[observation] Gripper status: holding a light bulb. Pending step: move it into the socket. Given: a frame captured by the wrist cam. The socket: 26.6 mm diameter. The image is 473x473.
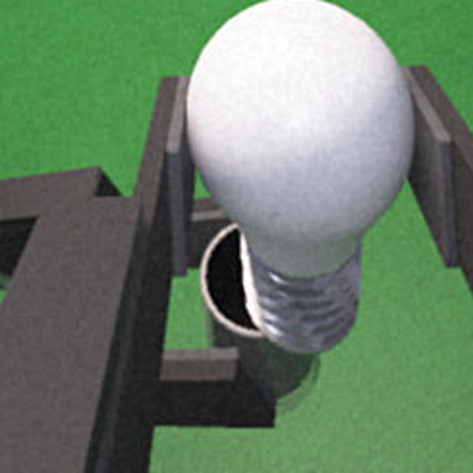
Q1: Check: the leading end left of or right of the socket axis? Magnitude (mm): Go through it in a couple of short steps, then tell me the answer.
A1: Leading end at (302, 295), socket at (259, 273)
Gap along the axis ≈ 8.9 mm
Pushed straight in, it lands at (303, 321)
Its miss has a component of 41.9 px right
Scale that way ≈ 4.23 px/mm
Offset = 41.9 / 4.23 = 9.9 mm
=> Right, 9.9 mm
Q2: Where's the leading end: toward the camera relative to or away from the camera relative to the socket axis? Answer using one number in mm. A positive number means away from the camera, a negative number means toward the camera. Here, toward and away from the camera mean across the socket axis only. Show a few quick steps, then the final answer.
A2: Leading end at (302, 295), socket at (259, 273)
Gap along the axis ≈ 8.9 mm
Pushed straight in, it lands at (303, 321)
Its miss has a component of 48.0 px toward the camera
Scale that way ≈ 4.33 px/mm
Offset = 48.0 / 4.33 = 11.1 mm
=> -11.1
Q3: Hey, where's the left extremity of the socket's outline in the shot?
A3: (205, 273)
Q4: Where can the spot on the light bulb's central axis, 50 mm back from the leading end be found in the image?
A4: (298, 132)
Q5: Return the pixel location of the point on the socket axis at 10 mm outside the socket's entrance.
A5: (257, 245)
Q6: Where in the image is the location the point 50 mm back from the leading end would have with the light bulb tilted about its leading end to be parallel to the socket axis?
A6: (298, 130)
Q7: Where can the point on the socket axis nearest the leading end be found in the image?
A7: (257, 248)
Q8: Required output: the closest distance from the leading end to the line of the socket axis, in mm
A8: 14.8 mm
